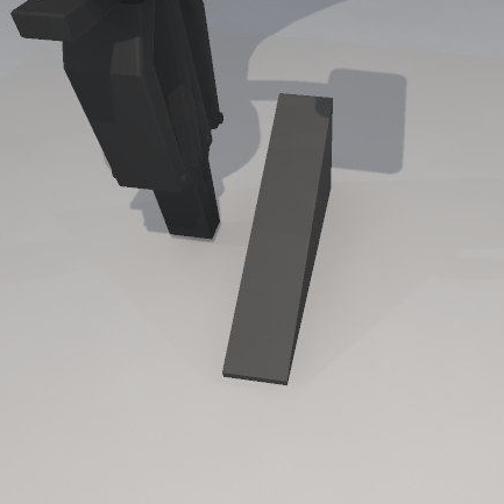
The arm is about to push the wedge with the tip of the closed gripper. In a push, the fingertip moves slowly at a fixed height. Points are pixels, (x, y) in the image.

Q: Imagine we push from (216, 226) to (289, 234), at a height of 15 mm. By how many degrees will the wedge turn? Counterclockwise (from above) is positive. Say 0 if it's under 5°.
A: 27
